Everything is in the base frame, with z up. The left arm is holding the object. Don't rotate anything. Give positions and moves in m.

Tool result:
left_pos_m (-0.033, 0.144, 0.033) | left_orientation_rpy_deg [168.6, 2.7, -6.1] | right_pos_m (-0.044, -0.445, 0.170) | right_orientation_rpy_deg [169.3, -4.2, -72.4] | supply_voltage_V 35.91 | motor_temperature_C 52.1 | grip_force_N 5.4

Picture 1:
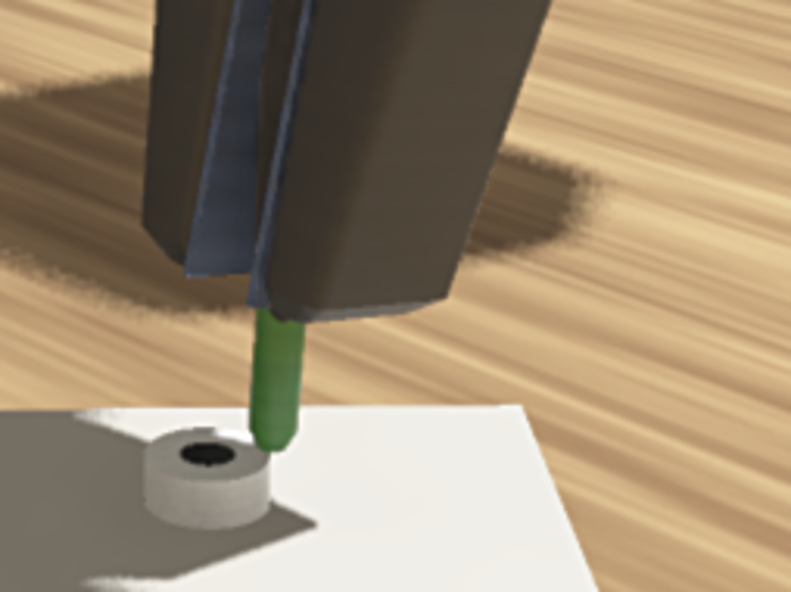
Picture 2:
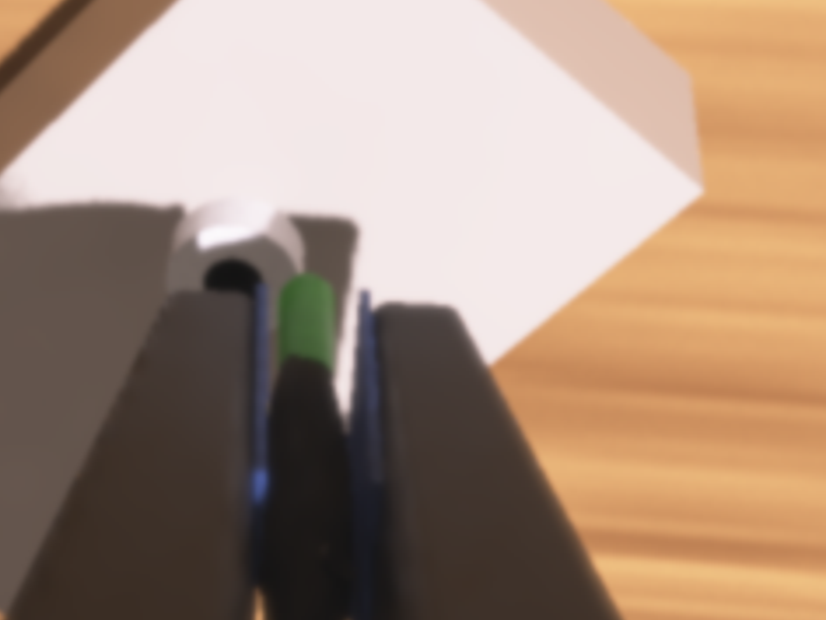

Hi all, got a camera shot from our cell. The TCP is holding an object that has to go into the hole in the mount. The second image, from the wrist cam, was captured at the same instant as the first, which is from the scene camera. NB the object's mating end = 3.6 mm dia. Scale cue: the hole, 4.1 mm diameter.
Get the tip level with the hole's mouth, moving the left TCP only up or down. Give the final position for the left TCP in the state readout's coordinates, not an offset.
(-0.033, 0.144, 0.031)
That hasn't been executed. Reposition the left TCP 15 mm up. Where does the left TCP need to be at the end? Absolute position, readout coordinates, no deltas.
(-0.033, 0.144, 0.048)
